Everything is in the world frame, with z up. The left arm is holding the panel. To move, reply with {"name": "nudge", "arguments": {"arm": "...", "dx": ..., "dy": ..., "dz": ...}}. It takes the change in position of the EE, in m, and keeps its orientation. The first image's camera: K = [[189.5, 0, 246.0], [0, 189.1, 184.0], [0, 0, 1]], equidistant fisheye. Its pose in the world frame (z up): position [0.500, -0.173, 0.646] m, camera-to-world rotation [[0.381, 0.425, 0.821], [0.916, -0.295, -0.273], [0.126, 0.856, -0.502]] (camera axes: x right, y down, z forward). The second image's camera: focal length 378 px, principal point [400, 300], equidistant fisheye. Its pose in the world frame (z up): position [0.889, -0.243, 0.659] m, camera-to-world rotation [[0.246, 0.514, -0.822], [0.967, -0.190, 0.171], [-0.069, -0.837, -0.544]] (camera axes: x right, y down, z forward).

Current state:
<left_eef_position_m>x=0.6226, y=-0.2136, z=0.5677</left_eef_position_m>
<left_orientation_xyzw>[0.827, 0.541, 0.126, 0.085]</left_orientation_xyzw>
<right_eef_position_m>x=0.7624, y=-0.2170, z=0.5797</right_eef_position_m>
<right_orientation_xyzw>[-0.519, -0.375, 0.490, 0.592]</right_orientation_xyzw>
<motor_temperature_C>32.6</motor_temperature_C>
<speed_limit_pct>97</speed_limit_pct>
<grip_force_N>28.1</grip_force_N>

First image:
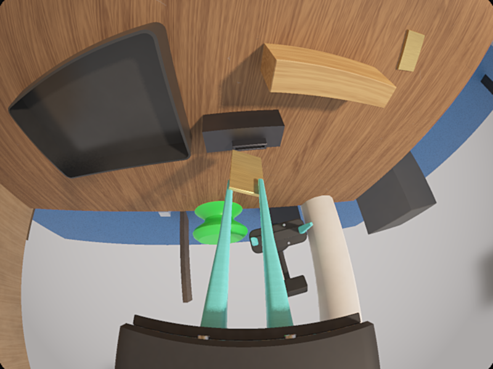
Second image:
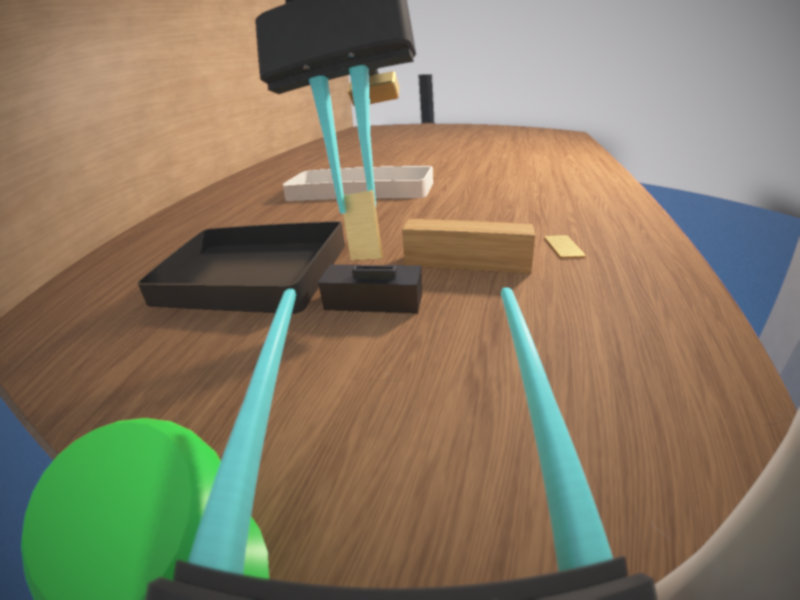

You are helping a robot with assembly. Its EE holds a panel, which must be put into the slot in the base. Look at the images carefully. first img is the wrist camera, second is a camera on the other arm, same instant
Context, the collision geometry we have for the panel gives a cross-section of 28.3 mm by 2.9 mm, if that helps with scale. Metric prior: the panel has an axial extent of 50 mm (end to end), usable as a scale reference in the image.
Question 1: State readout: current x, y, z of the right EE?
x=0.7624, y=-0.2170, z=0.5797
